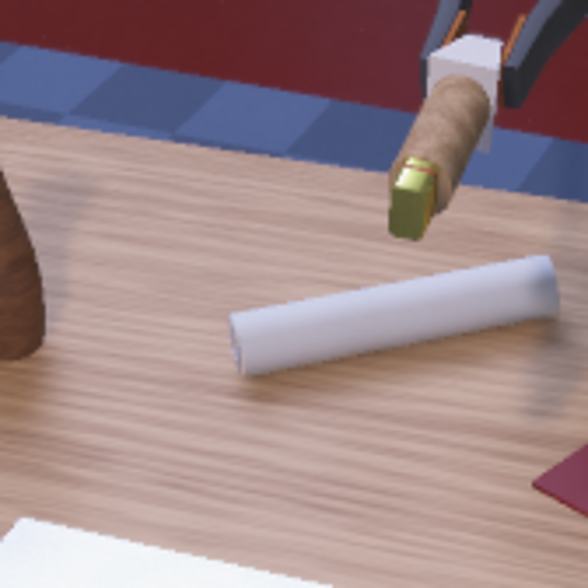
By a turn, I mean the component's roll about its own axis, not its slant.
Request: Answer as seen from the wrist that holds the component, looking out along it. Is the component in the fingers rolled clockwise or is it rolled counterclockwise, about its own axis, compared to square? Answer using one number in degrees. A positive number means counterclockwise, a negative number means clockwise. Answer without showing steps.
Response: +7
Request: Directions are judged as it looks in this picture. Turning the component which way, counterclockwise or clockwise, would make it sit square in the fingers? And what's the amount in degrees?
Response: counterclockwise, 7 degrees
